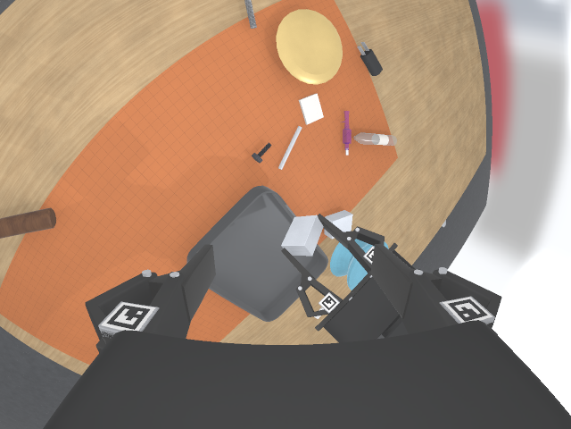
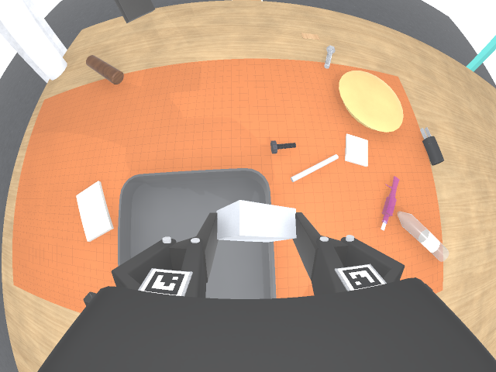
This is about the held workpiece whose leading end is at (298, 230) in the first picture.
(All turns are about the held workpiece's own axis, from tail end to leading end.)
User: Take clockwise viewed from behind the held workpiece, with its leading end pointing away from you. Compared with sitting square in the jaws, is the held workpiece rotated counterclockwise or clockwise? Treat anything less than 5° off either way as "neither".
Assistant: Clockwise
